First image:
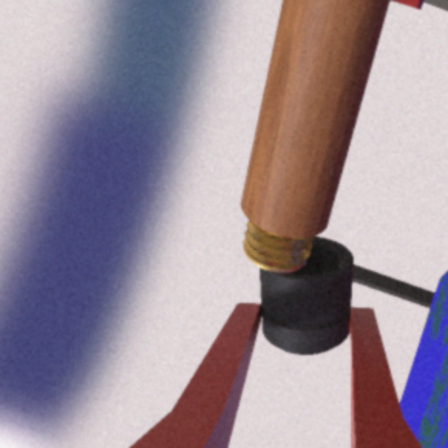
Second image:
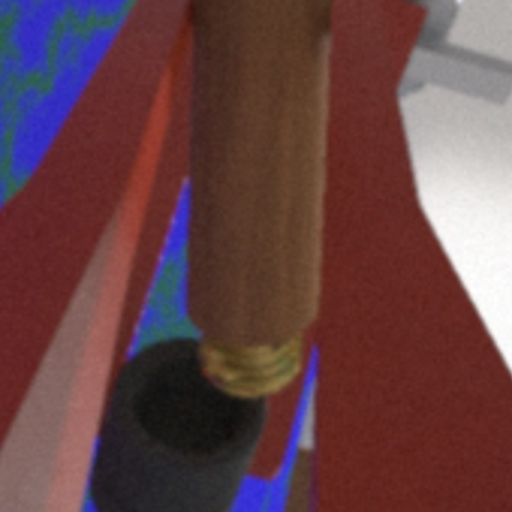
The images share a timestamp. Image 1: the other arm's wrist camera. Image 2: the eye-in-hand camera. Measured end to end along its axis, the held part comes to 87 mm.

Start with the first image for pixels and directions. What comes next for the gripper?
Swing the held part's rear end 13° to the left and 8° away from the viewer, pivoting on its tip. Move the held part 7.7 mm to the right and 6.0 mm away from the viewer. Then push it straight in.
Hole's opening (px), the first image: (306, 255)
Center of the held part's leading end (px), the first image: (275, 253)
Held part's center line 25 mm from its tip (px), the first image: (297, 160)
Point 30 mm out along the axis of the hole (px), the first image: (307, 136)
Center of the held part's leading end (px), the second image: (250, 362)
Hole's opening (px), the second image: (192, 398)
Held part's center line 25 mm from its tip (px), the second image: (254, 232)
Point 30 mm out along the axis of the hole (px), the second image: (237, 264)
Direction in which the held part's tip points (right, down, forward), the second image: [-0.08, 0.90, 0.43]
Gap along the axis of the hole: 3.6 mm
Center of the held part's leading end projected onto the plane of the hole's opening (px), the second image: (244, 376)
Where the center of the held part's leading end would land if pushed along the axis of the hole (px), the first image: (275, 267)
